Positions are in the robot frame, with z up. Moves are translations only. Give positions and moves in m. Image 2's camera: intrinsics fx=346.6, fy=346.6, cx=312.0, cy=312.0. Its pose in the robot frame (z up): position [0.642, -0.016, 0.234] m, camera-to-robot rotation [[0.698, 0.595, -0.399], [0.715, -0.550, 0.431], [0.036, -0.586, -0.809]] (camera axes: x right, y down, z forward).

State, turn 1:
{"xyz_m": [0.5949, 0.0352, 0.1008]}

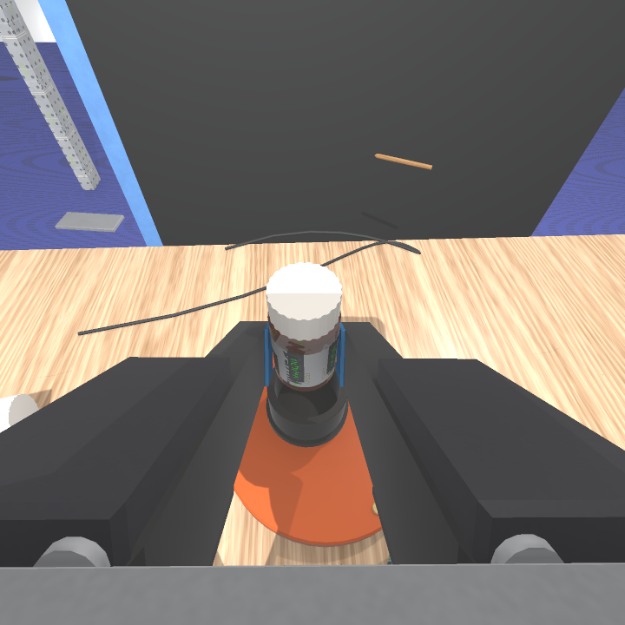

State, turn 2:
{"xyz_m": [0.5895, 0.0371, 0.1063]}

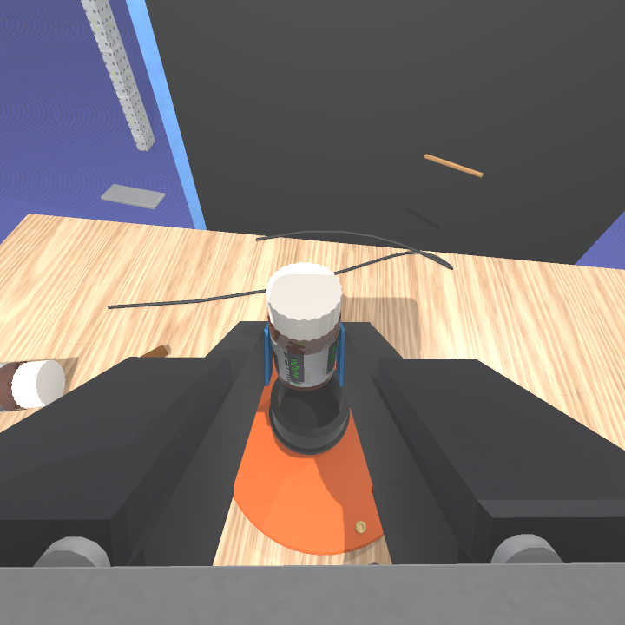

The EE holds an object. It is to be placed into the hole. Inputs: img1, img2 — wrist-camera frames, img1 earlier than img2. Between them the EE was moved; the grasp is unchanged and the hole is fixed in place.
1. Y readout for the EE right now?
0.0371 m
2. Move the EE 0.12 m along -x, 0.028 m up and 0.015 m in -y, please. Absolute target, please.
[0.4695, 0.0221, 0.1343]
